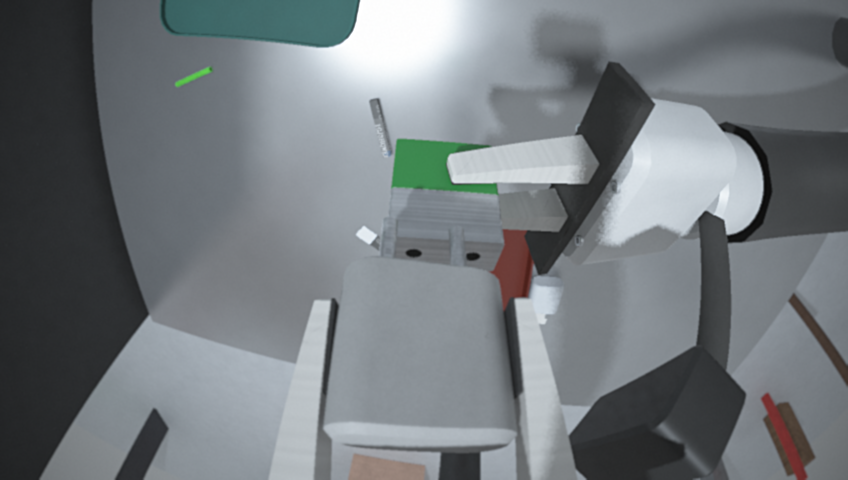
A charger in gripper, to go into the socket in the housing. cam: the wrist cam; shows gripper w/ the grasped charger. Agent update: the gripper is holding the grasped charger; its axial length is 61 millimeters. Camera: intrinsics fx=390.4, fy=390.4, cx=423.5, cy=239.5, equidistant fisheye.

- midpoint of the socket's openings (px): [443, 255]
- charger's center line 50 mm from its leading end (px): [422, 397]
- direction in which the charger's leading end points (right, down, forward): [0.00, -0.74, 0.67]
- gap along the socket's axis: 1 mm
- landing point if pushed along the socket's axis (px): [423, 221]
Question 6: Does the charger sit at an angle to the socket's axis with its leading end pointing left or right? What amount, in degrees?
left, 1 deg
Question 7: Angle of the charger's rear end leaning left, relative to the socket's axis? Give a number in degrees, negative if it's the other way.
-1
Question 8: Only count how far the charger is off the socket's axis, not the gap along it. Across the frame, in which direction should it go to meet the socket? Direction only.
right
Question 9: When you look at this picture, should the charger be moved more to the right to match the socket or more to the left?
right
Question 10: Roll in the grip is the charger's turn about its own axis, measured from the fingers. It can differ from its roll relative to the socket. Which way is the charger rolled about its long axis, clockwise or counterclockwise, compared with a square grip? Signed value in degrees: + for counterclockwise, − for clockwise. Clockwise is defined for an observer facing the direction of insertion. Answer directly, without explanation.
-12
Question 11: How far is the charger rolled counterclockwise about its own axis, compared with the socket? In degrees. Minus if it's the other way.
-7
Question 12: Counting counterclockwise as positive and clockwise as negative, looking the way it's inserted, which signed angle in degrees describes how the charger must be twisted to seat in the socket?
7°
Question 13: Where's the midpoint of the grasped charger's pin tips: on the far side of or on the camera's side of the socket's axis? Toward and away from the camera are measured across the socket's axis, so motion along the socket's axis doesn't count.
camera's side
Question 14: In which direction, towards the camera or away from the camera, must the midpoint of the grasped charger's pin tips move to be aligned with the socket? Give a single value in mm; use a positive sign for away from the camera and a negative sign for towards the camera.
18
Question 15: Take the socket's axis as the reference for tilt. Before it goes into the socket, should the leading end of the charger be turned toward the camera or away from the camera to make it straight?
toward
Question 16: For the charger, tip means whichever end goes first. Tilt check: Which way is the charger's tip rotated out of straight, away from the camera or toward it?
The tip is rotated 8° away from the camera.
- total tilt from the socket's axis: 8 deg
